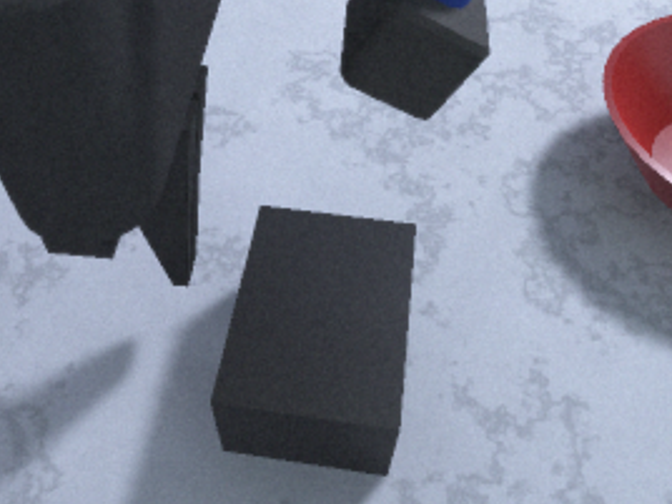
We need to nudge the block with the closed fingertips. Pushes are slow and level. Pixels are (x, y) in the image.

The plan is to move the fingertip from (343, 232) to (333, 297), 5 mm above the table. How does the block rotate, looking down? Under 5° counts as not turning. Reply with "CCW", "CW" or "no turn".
no turn
